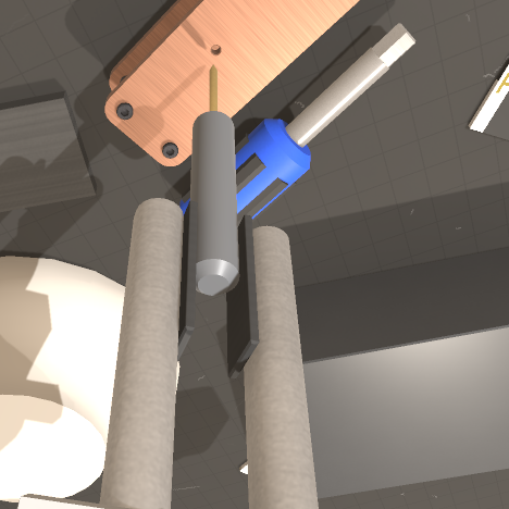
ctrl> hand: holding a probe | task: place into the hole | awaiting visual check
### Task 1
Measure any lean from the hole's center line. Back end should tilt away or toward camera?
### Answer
toward
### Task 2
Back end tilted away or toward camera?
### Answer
away
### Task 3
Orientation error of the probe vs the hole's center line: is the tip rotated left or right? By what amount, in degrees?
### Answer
4° right
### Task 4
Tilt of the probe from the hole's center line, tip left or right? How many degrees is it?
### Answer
4° right
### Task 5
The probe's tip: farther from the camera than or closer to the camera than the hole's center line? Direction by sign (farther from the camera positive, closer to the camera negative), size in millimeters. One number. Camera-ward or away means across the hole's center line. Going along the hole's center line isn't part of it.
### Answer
2.4
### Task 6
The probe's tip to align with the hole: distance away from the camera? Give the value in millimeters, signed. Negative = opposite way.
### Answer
-2.4
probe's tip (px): (213, 65)
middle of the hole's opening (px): (215, 50)
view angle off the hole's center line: 20°
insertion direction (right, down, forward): [-0.04, -0.63, 0.77]
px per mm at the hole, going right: 3.7
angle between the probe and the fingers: 0°
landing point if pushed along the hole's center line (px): (212, 59)
